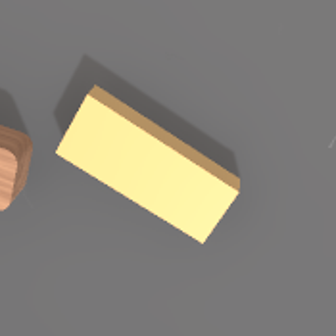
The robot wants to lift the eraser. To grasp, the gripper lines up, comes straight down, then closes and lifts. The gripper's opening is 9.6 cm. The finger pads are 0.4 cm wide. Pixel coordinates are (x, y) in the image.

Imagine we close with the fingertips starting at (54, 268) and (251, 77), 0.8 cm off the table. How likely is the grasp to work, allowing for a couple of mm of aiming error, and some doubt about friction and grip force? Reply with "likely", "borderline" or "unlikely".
likely
